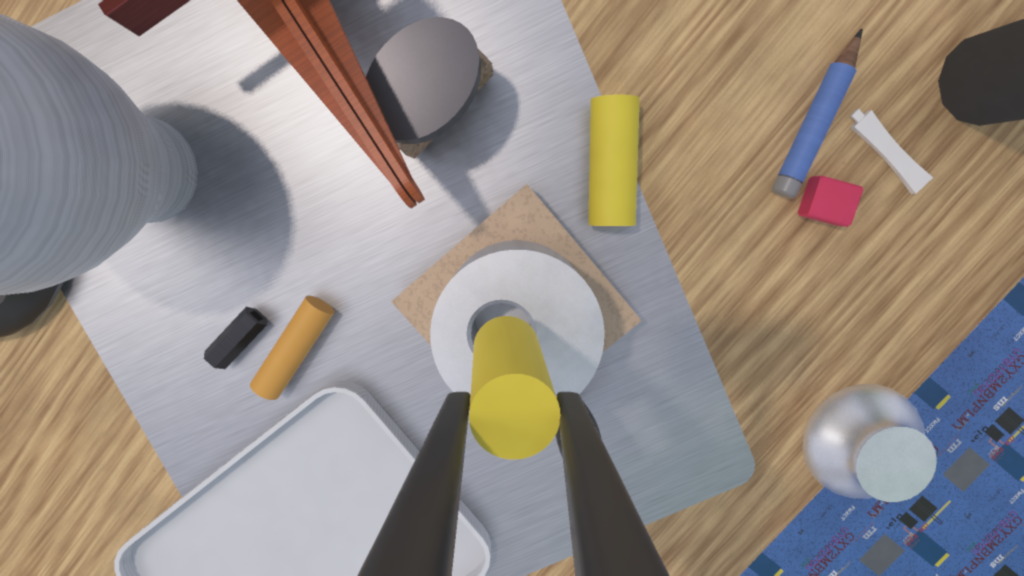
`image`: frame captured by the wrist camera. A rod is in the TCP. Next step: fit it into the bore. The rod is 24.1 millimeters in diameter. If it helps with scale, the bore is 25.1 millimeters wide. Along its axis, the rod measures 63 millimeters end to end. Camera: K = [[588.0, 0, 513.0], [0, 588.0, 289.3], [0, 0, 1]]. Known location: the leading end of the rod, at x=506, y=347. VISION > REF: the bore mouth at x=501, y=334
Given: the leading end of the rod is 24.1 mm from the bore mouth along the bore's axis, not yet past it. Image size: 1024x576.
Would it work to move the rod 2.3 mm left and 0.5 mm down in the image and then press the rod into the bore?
No. Tilt the rod's back end 3° left and 3° up in the image, pivoting on its tip. Then make that move, and guide it straight in.
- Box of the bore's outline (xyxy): [470, 304, 532, 363]
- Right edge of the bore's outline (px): x=532, y=334
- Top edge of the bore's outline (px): x=501, y=303
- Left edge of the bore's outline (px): x=470, y=334
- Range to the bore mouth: 24.1 cm
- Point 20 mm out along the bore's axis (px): x=500, y=346
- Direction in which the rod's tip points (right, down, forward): [-0.05, -0.20, 0.98]
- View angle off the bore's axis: 13°
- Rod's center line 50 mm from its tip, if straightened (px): x=504, y=391
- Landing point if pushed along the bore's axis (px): x=507, y=332
